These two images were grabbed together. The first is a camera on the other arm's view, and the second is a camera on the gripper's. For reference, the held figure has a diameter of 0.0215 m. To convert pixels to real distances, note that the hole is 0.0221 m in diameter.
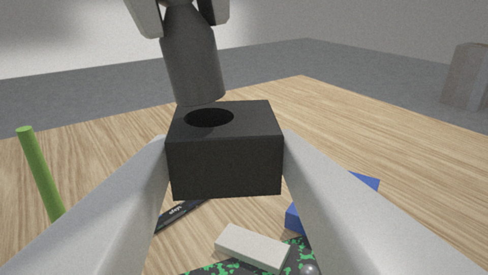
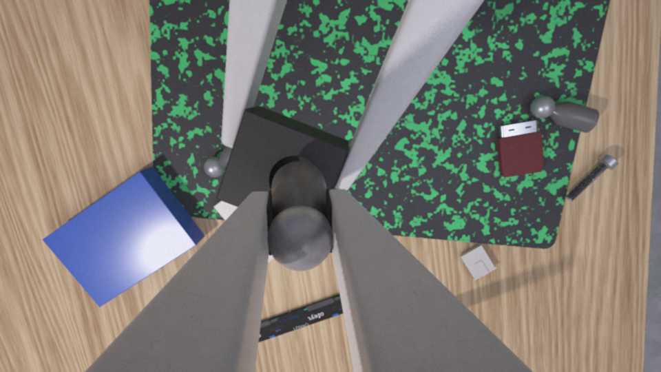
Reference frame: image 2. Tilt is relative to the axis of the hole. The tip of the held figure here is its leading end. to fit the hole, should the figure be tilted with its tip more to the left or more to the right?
right
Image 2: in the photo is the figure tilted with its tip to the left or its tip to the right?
left
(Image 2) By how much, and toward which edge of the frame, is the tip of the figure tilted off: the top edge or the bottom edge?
6° toward the top edge
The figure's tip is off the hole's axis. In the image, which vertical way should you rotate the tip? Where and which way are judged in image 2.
Down
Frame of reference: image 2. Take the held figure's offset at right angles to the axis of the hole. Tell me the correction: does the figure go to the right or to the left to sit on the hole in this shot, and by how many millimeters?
To the left, 3 millimeters
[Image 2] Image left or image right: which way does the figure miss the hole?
Image right
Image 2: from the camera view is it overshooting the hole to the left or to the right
to the right
